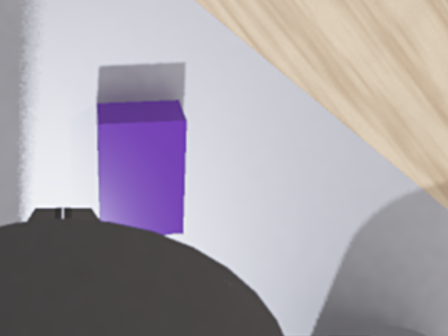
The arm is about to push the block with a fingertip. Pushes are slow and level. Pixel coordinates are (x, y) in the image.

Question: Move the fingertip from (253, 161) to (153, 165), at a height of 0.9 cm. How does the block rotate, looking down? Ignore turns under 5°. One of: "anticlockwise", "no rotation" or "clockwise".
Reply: no rotation
